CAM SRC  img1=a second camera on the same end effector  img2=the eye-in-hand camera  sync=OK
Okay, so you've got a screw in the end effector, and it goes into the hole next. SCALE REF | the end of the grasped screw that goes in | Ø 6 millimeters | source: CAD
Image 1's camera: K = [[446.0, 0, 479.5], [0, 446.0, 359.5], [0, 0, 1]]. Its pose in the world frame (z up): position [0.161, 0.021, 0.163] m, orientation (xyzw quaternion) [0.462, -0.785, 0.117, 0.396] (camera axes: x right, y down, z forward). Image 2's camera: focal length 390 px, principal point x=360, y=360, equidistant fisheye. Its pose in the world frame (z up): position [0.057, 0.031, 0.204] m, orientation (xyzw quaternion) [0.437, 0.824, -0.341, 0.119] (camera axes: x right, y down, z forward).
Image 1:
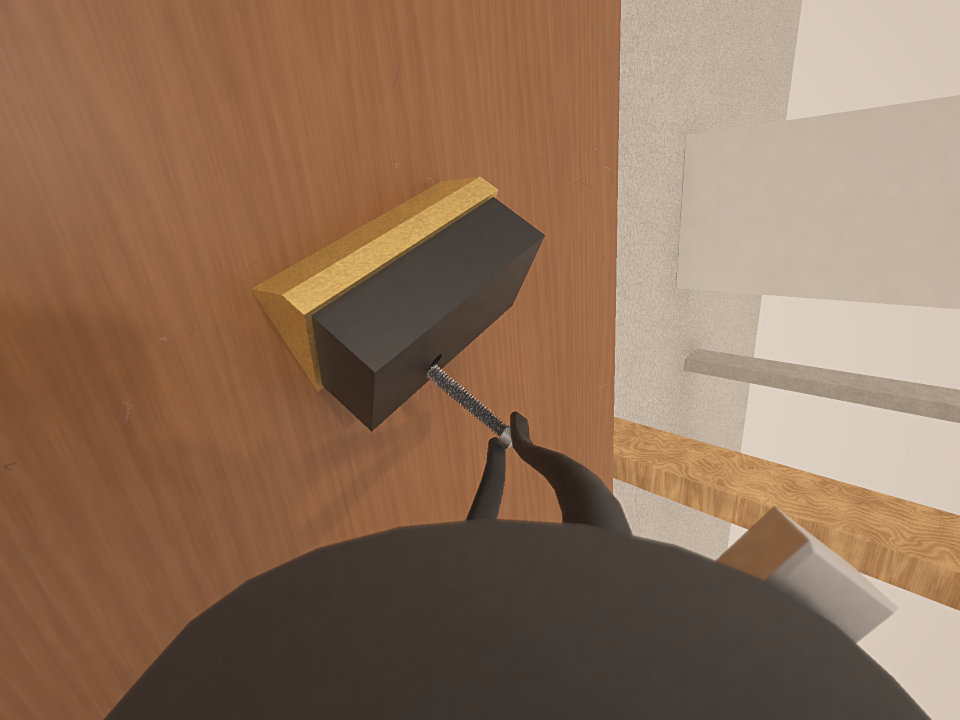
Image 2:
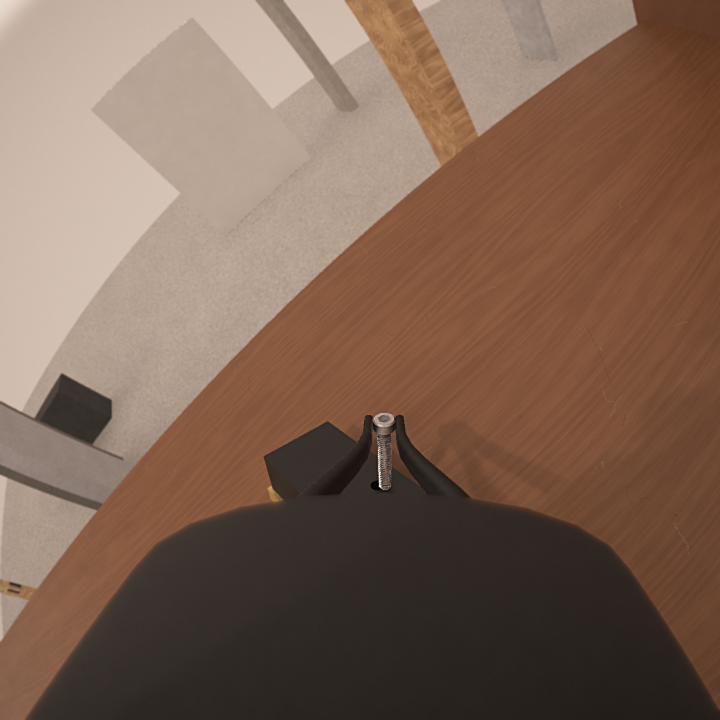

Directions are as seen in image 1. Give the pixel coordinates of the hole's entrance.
x=436, y=360
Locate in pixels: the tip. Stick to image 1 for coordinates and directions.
x=431, y=370
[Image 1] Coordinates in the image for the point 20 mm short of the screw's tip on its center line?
x=472, y=405
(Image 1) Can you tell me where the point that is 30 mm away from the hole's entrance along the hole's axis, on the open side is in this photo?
x=498, y=414
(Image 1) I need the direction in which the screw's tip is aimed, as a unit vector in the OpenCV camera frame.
[-0.76, -0.62, 0.16]
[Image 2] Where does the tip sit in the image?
x=385, y=485
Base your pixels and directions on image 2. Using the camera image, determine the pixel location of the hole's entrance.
x=377, y=485
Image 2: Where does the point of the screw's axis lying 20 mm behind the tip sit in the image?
x=384, y=454
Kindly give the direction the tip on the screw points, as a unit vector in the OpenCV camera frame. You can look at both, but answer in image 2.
[0.05, 0.88, 0.48]
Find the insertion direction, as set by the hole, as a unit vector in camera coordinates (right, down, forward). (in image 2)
[0.04, 0.87, 0.50]
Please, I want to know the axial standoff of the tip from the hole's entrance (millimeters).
0.9
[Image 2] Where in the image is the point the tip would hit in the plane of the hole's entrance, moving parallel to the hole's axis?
x=385, y=486
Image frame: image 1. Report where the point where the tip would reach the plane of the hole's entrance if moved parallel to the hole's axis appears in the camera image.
x=429, y=368
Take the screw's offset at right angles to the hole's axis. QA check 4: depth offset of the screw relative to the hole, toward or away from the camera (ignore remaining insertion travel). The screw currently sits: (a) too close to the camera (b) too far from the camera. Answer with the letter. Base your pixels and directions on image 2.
a
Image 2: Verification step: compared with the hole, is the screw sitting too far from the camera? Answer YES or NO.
NO
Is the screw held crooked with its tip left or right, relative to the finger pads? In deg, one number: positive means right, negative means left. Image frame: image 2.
1
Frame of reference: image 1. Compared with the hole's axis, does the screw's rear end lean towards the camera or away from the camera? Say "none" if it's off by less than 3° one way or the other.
none
